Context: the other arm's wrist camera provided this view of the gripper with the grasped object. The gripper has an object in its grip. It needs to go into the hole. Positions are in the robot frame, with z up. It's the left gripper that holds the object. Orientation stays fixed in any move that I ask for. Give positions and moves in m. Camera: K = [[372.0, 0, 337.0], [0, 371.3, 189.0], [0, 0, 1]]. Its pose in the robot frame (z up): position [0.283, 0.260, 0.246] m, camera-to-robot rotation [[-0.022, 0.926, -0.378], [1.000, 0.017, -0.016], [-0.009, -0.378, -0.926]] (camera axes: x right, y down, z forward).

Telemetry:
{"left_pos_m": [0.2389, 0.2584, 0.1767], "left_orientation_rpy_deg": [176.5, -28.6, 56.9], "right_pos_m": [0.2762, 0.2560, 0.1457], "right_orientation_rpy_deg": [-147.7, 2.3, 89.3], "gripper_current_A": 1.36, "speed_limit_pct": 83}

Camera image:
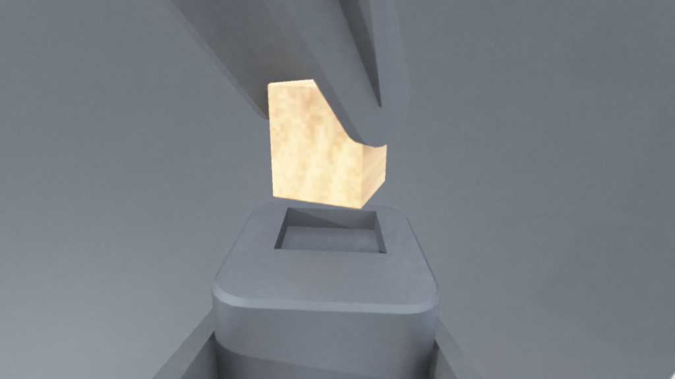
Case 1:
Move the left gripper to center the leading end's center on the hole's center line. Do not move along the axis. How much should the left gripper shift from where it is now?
[0.0020, 0.0002, 0.0023]
